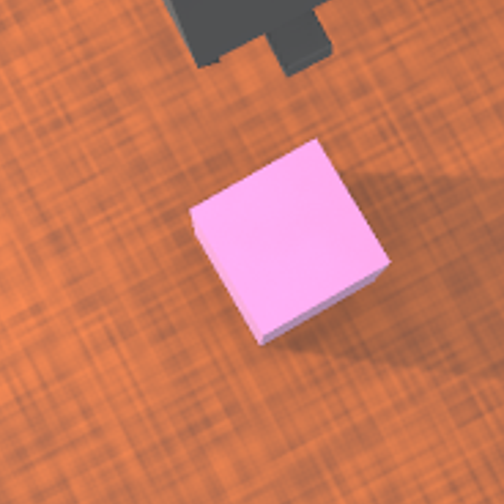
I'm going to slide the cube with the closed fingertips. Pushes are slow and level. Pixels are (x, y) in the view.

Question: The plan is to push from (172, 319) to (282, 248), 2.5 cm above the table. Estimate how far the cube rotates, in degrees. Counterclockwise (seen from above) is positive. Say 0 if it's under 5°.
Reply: 0
